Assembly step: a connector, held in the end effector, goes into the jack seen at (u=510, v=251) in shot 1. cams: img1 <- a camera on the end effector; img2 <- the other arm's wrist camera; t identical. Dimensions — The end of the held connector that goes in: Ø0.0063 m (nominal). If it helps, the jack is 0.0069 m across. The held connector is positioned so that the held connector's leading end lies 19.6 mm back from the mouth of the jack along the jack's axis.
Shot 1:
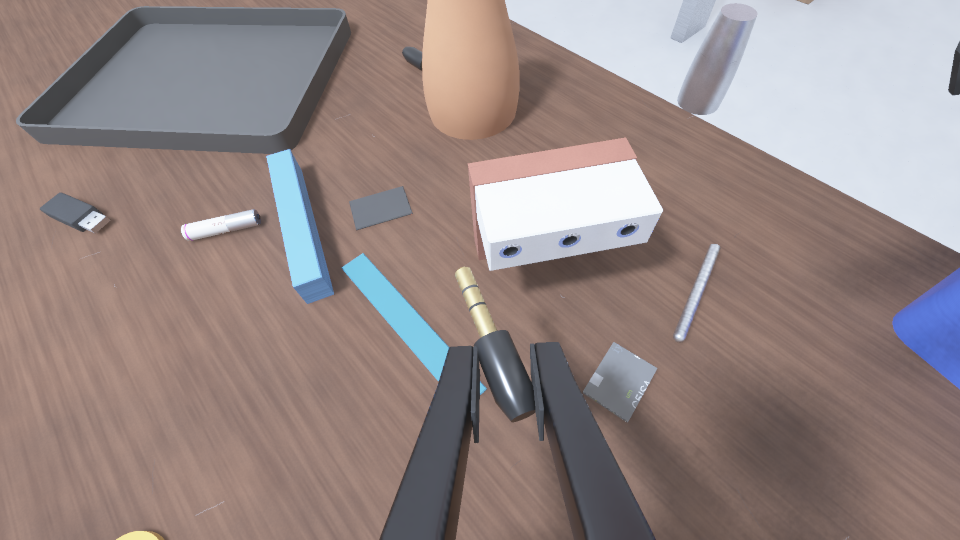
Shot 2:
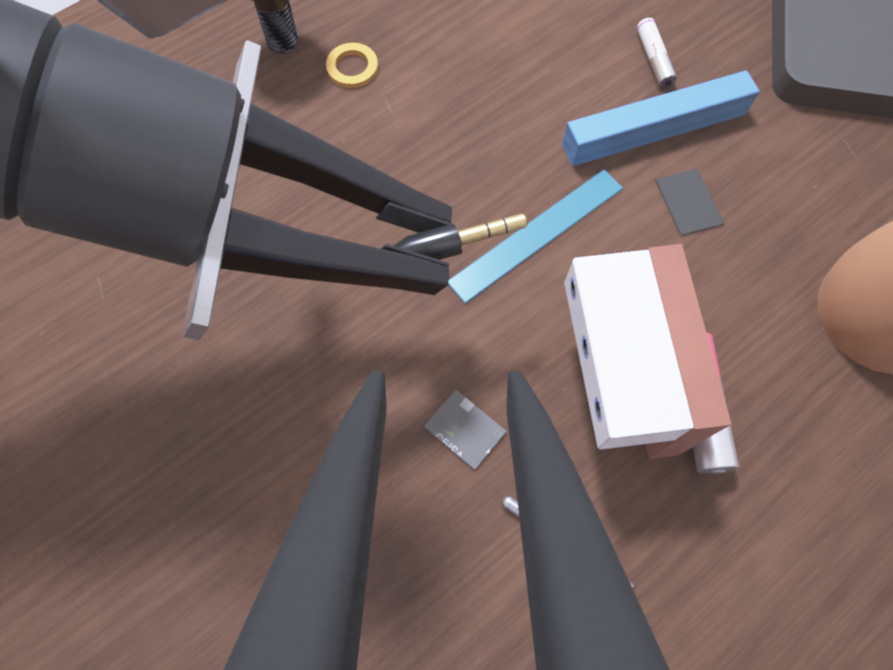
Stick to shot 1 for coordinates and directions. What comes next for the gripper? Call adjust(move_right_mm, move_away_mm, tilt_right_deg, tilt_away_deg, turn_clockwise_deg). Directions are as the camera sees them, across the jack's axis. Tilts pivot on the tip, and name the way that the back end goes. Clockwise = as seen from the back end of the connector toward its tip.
adjust(21.1, 24.8, -10, -1, 0)
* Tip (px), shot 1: (461, 270)
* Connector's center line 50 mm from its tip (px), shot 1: (514, 395)
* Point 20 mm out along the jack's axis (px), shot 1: (521, 289)
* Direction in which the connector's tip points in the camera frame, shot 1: [-0.35, -0.79, 0.51]
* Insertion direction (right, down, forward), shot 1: [-0.18, -0.83, 0.53]
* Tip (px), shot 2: (525, 220)
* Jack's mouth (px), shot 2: (573, 288)
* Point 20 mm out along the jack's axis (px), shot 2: (528, 293)
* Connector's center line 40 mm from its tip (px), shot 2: (434, 245)
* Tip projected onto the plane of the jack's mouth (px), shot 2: (572, 215)
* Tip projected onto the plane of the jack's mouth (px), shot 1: (454, 229)

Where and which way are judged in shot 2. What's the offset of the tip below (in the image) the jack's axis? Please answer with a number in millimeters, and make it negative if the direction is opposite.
-31

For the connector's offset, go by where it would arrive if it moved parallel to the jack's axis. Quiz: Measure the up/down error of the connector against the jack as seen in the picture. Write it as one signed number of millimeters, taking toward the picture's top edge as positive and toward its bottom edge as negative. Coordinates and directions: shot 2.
+31 mm
